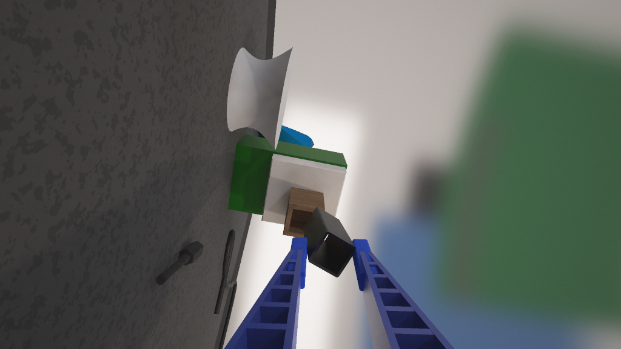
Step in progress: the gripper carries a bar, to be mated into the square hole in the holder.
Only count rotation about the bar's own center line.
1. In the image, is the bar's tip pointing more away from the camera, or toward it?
Away

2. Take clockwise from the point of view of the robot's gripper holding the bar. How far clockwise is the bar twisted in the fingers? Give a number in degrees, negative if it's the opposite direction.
31

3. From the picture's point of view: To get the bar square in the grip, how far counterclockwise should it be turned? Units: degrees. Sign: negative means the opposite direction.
31
